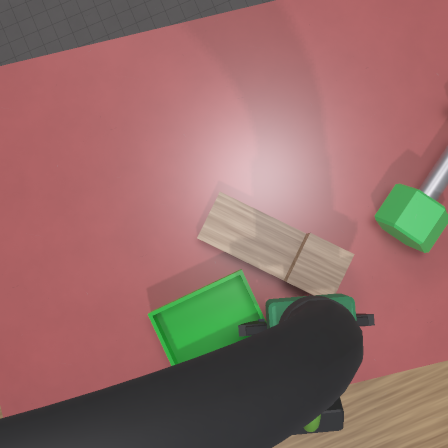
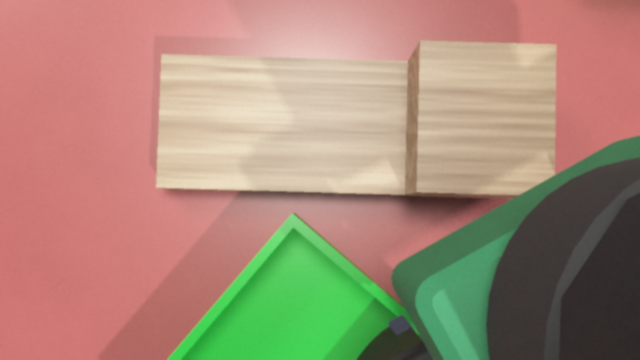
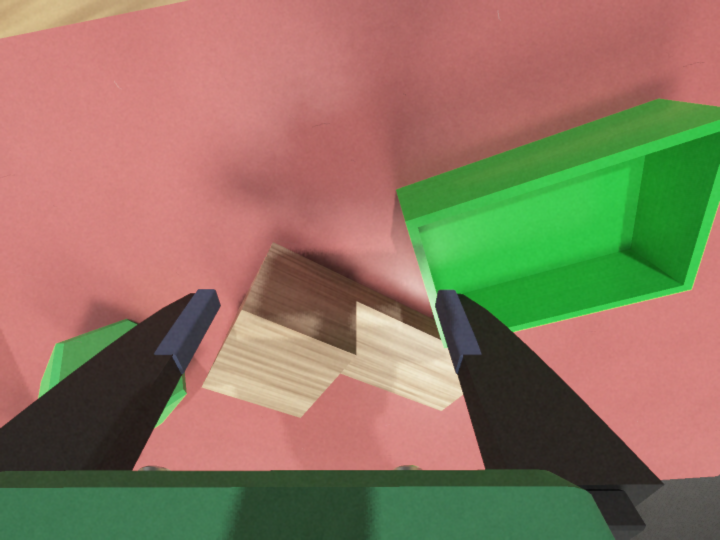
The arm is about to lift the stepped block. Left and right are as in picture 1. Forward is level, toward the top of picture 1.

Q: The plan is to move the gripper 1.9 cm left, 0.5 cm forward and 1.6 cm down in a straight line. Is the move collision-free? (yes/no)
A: yes
